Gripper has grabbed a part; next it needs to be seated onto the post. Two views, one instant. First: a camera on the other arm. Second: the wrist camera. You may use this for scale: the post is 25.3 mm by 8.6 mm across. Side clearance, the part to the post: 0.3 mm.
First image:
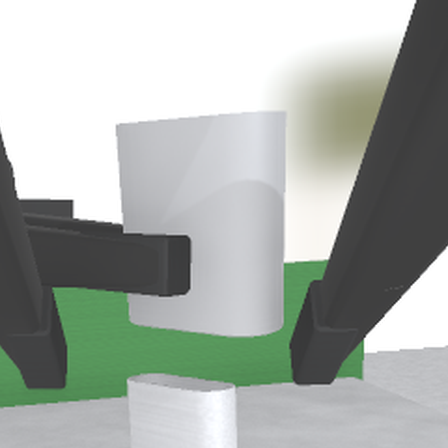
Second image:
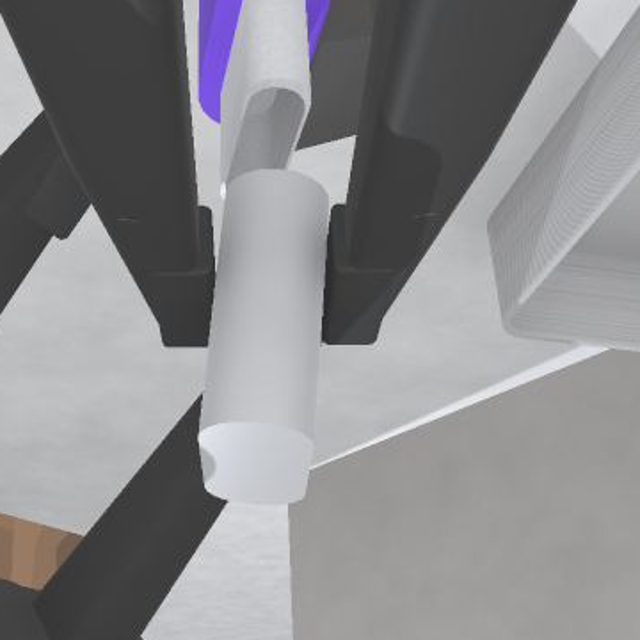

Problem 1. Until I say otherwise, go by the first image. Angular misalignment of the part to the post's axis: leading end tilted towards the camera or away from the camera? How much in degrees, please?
7.2 degrees away
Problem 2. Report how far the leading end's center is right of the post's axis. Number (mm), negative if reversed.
5.0
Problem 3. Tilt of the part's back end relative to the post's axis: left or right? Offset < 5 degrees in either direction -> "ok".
ok
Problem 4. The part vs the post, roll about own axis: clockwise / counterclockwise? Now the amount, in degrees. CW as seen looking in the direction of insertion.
11.4 degrees counterclockwise
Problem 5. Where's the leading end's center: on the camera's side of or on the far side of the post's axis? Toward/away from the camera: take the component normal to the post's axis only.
Camera's side
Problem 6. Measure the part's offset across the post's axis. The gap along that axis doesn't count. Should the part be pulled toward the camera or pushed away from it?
pushed
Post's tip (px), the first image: [178, 381]
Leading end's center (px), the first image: [203, 323]
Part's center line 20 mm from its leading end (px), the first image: [199, 206]
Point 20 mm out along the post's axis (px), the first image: [173, 271]
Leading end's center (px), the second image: [275, 236]
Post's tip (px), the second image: [263, 149]
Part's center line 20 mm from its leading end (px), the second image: [263, 369]
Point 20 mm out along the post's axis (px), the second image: [266, 270]
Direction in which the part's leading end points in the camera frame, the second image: [0.09, -0.93, 0.37]
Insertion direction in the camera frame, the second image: [-0.01, -0.90, 0.44]
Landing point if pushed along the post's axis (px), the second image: [272, 174]
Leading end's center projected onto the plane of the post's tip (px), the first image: [205, 382]
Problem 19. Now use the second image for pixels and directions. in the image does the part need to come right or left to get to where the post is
left
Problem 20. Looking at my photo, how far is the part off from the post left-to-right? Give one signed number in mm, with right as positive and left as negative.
+1.3 mm
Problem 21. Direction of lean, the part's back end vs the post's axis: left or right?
Left
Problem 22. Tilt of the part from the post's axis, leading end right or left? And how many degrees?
5.8 degrees right
